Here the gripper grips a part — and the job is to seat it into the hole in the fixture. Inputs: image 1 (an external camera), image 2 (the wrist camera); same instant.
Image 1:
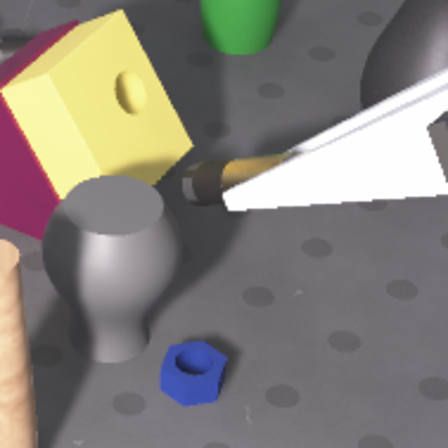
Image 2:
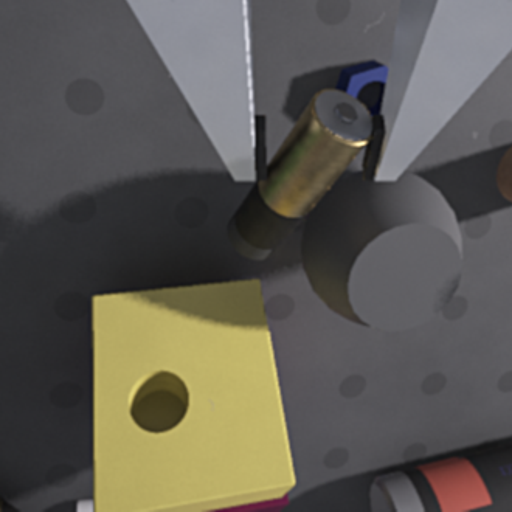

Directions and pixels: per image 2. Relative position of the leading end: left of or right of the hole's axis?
right

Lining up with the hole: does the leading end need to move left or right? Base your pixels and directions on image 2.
left

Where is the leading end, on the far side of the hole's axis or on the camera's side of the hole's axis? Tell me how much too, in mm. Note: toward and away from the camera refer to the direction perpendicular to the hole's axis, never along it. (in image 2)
far side, 35.0 mm

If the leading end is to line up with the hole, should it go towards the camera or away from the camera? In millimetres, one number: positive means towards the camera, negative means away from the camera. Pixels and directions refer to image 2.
35.0

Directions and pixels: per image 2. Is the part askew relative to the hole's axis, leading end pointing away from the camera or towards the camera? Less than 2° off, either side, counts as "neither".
towards

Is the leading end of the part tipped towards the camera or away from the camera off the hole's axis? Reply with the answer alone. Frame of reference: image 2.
towards

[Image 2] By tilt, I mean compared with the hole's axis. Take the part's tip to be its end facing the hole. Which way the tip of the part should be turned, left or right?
It should be turned to the right.

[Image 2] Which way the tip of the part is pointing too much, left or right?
It points too much to the left.
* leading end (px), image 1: (199, 184)
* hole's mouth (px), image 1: (130, 92)
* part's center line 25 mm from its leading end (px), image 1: (245, 180)
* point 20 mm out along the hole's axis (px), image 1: (172, 79)
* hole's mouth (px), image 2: (159, 400)
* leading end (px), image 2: (252, 235)
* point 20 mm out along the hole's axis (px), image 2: (158, 378)
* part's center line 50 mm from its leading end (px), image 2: (344, 115)
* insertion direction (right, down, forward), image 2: [-0.14, 0.59, 0.79]
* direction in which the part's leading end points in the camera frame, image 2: [-0.39, 0.58, 0.71]
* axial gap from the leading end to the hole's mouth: 31.5 mm
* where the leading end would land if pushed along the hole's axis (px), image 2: (240, 285)
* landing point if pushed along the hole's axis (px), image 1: (130, 202)
